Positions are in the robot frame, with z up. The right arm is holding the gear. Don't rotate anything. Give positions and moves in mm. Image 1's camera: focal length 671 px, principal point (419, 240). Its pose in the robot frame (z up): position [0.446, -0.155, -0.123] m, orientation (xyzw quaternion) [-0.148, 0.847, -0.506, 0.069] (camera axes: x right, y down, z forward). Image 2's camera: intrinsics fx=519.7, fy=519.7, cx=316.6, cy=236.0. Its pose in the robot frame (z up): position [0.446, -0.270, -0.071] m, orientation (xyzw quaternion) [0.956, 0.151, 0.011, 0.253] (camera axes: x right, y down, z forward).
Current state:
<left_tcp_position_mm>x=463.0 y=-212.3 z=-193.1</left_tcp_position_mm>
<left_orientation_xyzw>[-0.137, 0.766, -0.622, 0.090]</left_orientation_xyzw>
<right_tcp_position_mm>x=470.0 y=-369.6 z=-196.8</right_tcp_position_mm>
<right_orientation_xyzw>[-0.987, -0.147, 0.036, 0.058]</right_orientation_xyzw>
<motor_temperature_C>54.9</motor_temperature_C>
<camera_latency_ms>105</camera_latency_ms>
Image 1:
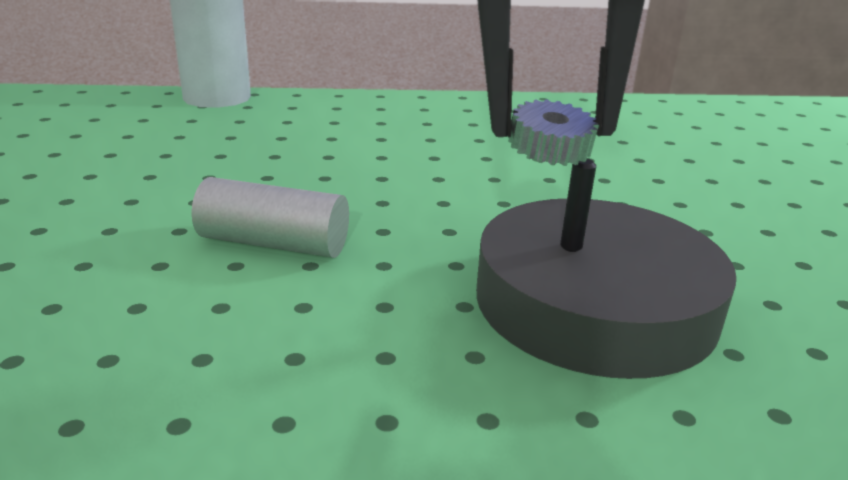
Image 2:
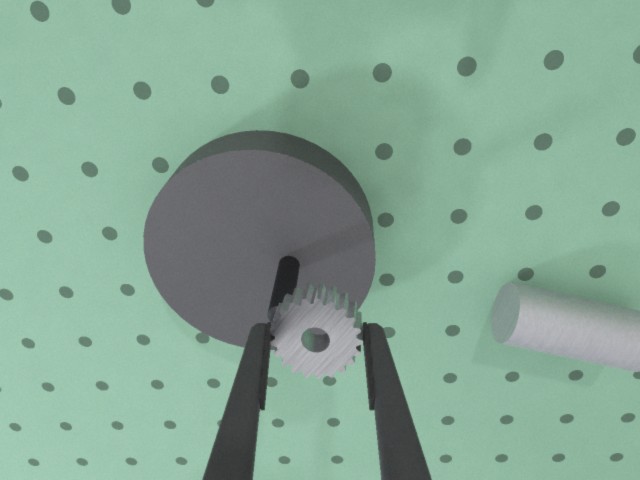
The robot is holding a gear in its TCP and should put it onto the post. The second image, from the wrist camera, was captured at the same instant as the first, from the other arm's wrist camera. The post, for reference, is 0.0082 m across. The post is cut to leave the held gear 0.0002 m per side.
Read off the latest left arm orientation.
[-0.137, 0.766, -0.622, 0.090]
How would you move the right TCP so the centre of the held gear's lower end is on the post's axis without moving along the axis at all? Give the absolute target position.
x=458.2 y=-377.5 z=-196.8
